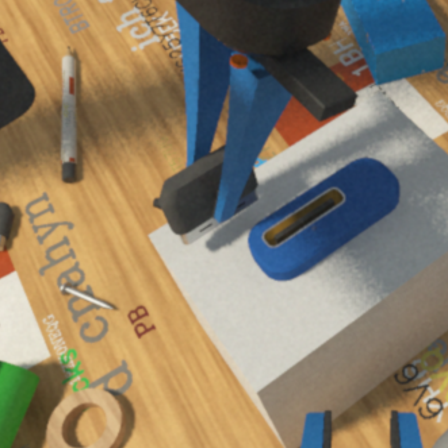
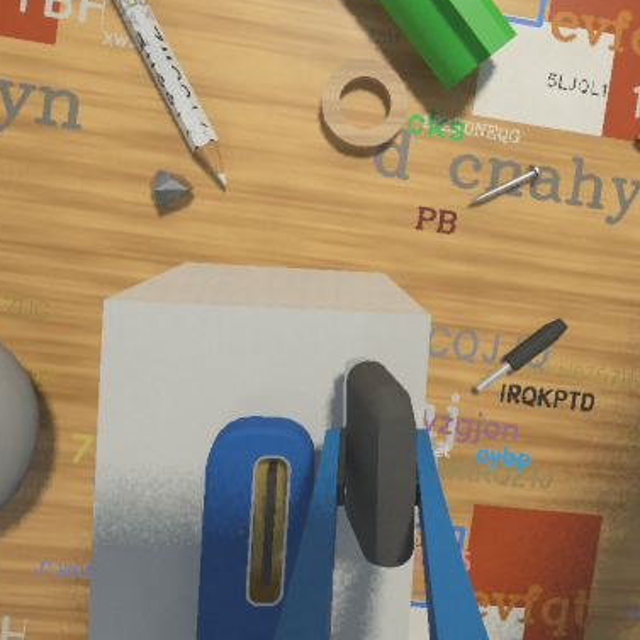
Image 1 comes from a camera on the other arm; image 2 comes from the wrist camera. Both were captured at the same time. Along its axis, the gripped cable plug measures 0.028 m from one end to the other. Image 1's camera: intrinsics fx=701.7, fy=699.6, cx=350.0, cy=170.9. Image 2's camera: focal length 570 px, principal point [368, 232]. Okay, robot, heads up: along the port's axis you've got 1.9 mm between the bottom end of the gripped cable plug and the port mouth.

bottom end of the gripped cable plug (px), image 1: [220, 217]
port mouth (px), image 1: [304, 217]
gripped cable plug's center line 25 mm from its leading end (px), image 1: [203, 173]
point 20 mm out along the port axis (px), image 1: [298, 189]
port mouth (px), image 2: [268, 531]
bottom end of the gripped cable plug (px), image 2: [357, 427]
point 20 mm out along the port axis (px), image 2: [261, 586]
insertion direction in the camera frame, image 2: [-0.10, -0.05, 0.99]
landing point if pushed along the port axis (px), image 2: [356, 424]
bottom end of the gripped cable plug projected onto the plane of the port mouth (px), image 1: [221, 220]
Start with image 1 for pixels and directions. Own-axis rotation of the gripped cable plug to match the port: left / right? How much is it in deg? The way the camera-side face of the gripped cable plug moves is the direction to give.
left, 4 degrees
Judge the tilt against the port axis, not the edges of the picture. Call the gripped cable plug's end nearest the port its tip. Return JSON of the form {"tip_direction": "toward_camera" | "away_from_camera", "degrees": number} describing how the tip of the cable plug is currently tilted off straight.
{"tip_direction": "toward_camera", "degrees": 12}
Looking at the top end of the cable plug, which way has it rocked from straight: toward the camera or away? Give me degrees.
Away from the camera, 12°
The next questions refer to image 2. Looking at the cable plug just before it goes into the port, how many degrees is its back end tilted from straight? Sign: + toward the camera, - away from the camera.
-4°
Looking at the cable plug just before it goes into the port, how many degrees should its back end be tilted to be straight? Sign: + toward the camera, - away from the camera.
+4°
